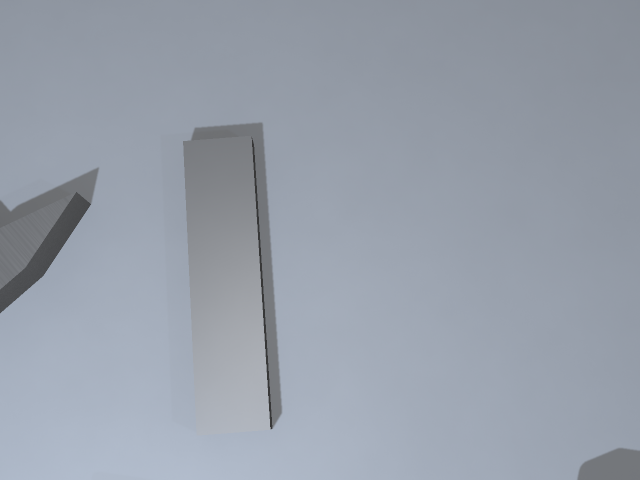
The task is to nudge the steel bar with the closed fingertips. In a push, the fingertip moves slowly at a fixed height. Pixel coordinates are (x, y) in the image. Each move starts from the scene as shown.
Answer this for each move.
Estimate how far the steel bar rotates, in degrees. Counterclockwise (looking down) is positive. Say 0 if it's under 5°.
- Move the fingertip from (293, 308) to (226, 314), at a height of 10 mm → -16
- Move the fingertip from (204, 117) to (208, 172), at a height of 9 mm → 0
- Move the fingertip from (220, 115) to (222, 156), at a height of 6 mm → 0
